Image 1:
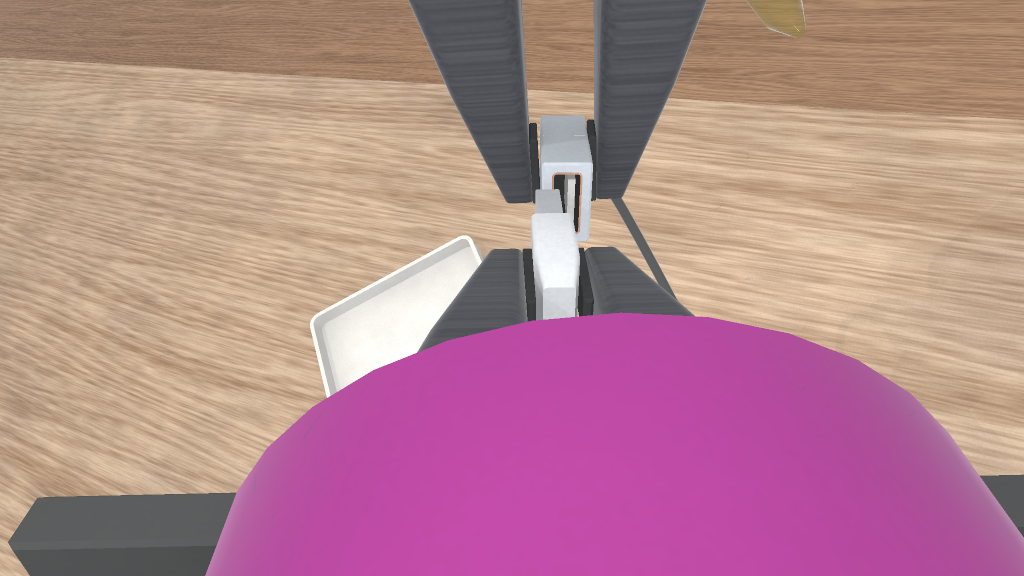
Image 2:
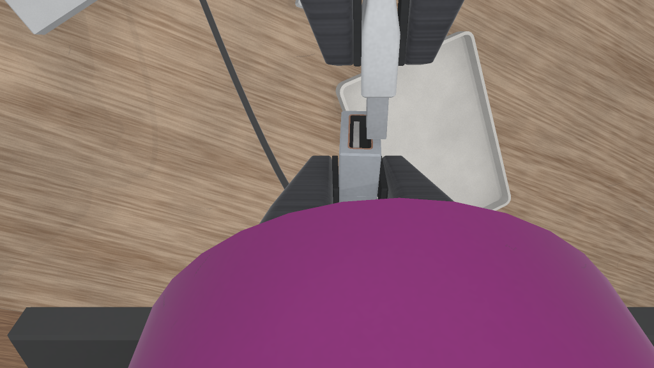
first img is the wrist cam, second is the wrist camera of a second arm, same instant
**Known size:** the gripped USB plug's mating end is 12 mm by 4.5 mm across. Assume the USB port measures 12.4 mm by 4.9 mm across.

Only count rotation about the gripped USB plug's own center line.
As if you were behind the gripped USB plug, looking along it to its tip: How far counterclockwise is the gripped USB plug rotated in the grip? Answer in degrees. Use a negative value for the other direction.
0
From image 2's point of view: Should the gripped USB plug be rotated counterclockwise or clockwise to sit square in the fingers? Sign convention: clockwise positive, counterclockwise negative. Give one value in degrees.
0
